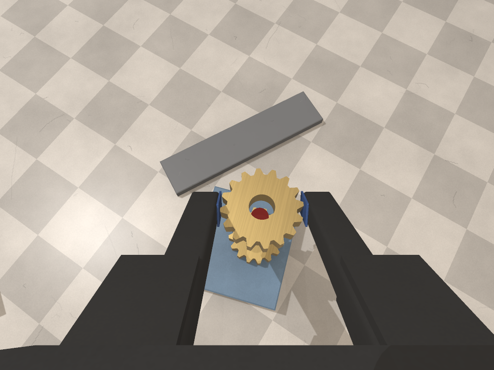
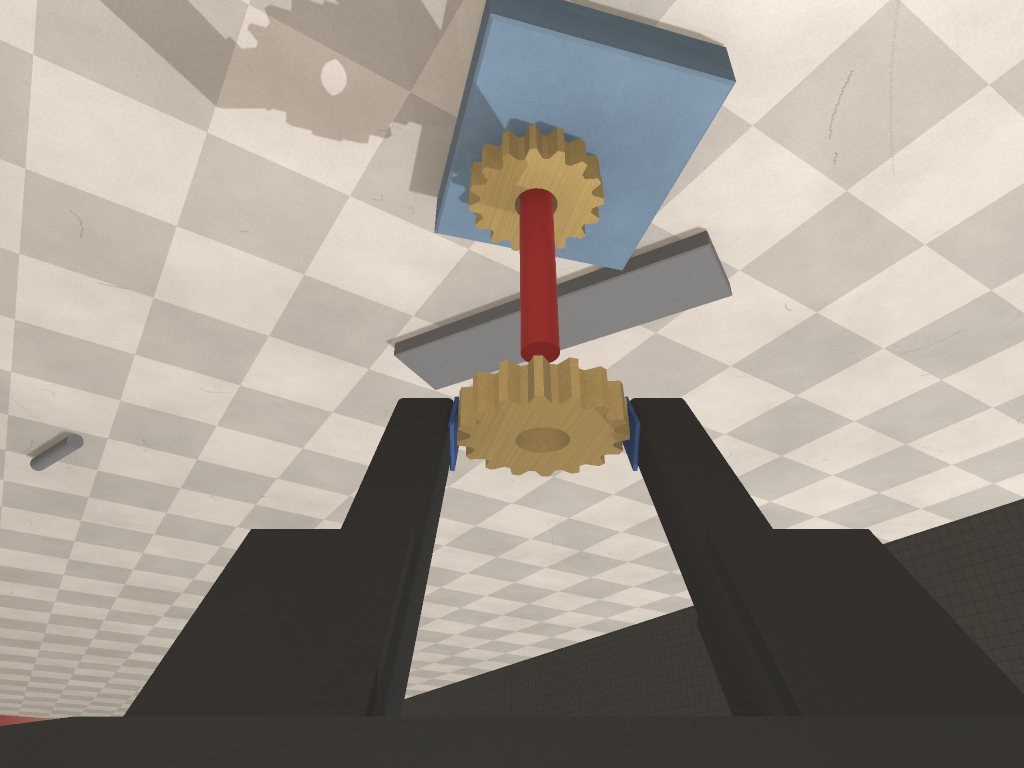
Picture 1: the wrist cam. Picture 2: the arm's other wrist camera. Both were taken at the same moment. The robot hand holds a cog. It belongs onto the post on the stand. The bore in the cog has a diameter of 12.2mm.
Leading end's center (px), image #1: (261, 212)
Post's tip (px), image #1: (259, 216)
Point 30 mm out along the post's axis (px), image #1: (262, 200)
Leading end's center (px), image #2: (541, 402)
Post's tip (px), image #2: (540, 353)
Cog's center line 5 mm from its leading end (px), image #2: (542, 421)
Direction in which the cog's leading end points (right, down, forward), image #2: [0.00, -0.85, 0.52]
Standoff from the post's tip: 15 mm
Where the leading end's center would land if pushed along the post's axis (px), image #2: (540, 348)
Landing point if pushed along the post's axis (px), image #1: (259, 219)
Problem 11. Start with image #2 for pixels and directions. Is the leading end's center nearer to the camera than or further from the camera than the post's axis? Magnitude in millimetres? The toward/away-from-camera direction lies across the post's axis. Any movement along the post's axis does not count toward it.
2 mm nearer
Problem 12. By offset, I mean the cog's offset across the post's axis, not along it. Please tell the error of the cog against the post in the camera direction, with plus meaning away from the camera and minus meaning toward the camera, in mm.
-2 mm
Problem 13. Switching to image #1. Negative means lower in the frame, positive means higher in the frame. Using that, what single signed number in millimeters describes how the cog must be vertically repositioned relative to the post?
+2 mm
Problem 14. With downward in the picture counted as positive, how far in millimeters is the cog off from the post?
+2 mm
